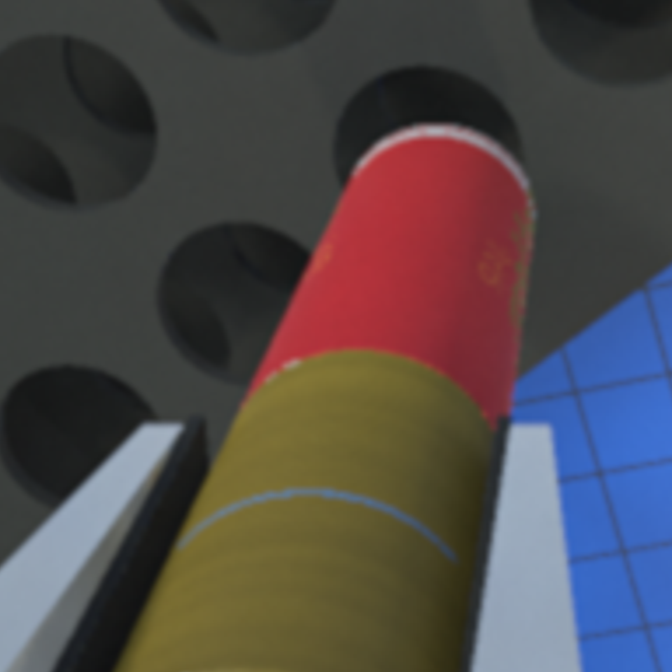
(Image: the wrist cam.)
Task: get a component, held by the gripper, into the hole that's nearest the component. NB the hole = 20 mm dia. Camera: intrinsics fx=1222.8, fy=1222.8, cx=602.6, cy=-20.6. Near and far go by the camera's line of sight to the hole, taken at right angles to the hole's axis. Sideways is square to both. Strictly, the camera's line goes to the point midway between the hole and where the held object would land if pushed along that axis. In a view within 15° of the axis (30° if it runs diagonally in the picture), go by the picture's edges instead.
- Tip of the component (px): (440,212)
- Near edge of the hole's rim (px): (465,74)
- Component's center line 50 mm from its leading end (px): (328,595)
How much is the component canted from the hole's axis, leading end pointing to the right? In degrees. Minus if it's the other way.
-3
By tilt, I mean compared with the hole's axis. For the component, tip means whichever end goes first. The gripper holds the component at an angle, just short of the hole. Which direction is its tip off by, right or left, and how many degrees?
Left, 3 degrees
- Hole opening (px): (428,156)
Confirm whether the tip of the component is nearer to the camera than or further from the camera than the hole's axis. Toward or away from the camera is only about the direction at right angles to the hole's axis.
Further
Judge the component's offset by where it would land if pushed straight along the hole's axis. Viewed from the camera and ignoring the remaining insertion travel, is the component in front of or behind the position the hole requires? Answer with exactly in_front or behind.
behind
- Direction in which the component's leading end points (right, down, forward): [0.00, -0.26, 0.97]
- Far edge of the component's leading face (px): (404,288)
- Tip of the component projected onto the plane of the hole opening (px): (455,177)
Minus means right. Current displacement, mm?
-3 mm
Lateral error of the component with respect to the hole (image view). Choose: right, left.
Right
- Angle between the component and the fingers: 0 deg
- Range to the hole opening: 12.9 cm
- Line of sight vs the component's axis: 27 deg
